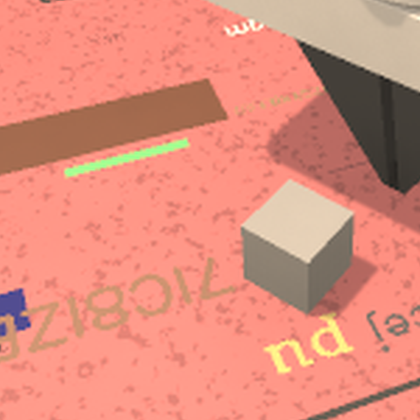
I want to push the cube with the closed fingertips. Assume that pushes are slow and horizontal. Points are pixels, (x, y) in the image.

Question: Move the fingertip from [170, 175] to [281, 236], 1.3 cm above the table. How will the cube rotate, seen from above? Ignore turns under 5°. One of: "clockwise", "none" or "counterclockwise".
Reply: none

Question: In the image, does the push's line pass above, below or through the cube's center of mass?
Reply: Through it

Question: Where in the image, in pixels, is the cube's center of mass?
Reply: [298, 246]
